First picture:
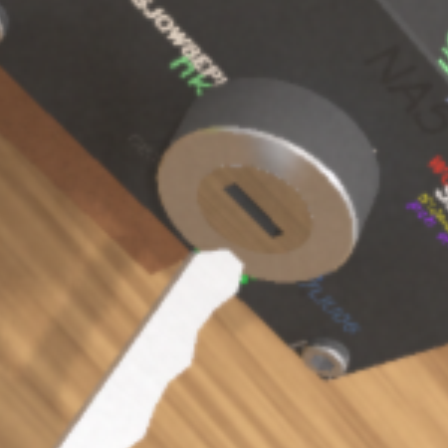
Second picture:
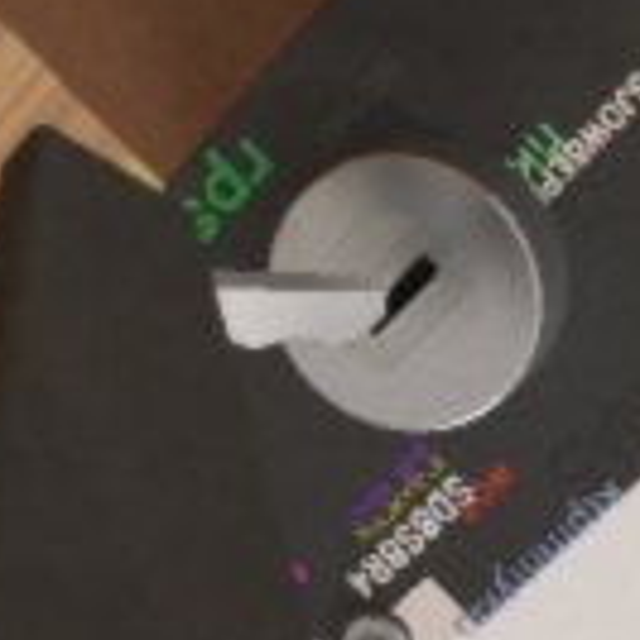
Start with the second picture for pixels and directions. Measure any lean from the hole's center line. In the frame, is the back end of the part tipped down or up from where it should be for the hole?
up
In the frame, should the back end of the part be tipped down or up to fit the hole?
down
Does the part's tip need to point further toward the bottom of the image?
No
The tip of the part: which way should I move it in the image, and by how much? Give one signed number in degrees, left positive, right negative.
17°
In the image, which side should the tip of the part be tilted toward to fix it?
Left
